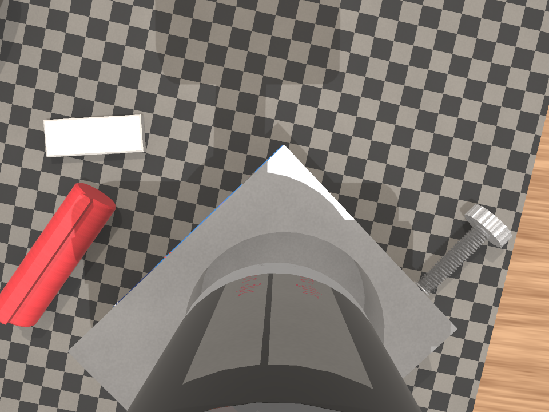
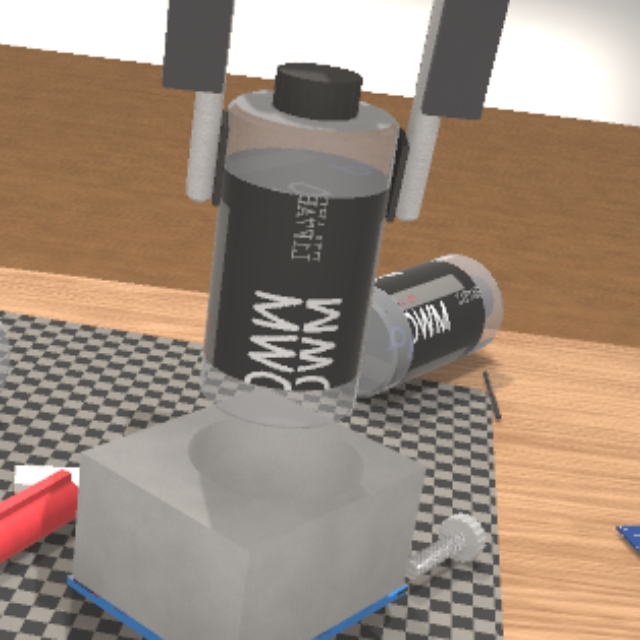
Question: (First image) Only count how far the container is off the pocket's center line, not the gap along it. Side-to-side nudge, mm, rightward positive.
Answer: 3 mm
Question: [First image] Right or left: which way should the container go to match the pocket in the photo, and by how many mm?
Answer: Right, 3 mm
